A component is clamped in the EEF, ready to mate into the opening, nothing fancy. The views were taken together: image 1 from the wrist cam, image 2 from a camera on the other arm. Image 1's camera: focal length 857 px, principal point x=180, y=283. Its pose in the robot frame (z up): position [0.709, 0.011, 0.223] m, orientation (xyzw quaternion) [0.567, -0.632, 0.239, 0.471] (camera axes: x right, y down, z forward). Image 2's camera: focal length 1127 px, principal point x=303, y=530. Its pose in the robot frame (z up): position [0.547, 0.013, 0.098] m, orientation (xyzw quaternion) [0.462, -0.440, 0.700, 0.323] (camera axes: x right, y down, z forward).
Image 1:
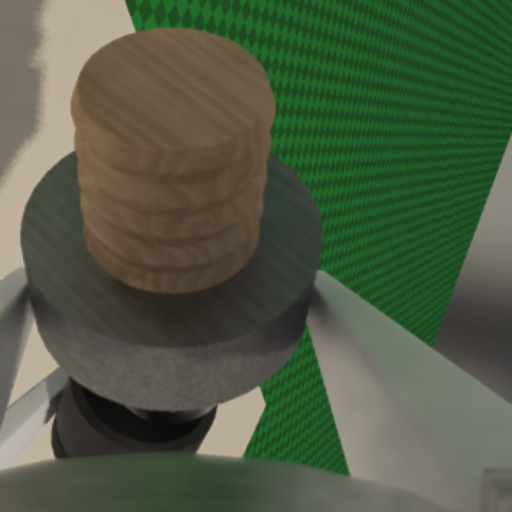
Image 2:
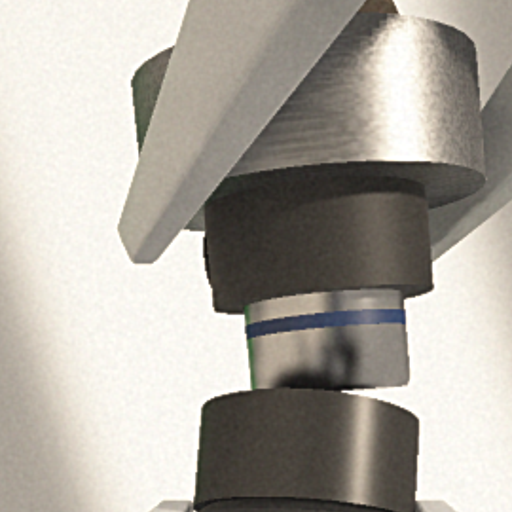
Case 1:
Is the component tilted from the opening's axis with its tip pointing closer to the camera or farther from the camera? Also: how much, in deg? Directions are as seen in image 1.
10 deg farther
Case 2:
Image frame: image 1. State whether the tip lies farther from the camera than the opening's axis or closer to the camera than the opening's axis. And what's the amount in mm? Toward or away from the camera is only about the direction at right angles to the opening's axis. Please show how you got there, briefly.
Image 1: tip at x=170, y=376, opening at x=145, y=387
Image 2: tip at x=331, y=393, opening at x=310, y=418
Let g be the gap along the axis, d the offset away from image 1's camera, and s the offset to the right in image 1
s ≈ 3.9 mm
In image 1 it looks 4.4 mm out along the axis: 0.63 g + 0.77 d - 0.01 s = 4.4
In image 2 it looks 4.1 mm out along the axis: 0.97 g - 0.23 d - 0.08 s = 4.1
Solving: g = 5.0 mm, d = 1.7 mm
Answer: 1.7 mm farther
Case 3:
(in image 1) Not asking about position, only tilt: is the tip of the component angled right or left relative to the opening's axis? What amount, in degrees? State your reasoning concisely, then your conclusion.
Tip at x=170, y=376
50 mm back along its center line: x=171, y=218
If it were straight, that would be at x=249, y=210
The difference has a component of 66.0 px left
At about 5.66 px/mm, that's 66.0 / 5.66 = 11.7 mm
Its back end leans asin(11.7 / 50) = 14° that way, so its tip points right
Answer: 14 deg right
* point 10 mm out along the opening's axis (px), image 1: x=157, y=360
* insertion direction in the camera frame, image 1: [-0.29, 0.67, 0.69]
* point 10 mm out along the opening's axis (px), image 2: x=314, y=356
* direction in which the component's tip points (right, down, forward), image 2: [0.09, 0.99, 0.10]
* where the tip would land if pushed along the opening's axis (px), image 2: x=329, y=424
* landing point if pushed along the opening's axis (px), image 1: x=163, y=389
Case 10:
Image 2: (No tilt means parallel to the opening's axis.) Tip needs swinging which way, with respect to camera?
Toward the camera.
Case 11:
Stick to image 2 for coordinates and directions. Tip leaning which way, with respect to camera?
Away from the camera.
